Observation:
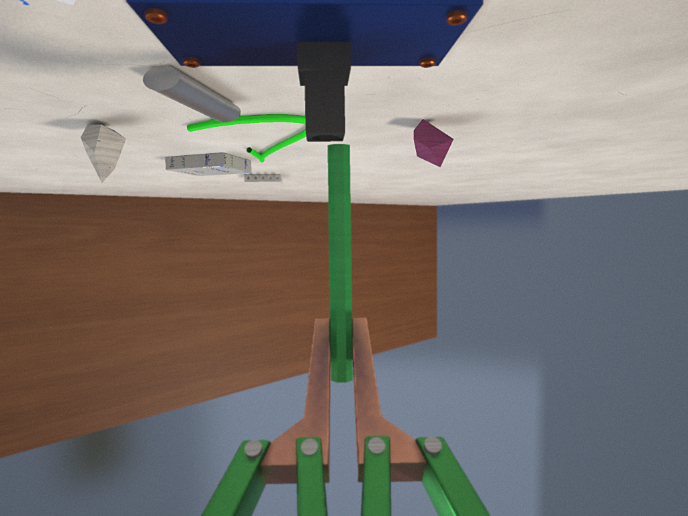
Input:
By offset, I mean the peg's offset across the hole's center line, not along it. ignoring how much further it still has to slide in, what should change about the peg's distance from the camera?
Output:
make it closer

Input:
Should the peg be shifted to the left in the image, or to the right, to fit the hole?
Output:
It should be shifted to the left.

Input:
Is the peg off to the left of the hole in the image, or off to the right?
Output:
It's off to the right.

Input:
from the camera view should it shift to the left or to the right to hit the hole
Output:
to the left
